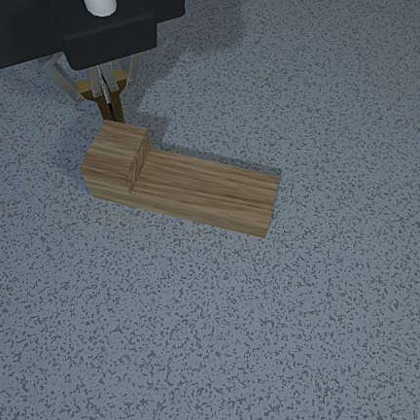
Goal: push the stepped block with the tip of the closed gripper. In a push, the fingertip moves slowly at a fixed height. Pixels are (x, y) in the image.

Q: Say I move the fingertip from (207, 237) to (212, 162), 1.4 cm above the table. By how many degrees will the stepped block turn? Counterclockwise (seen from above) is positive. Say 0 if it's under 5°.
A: 40
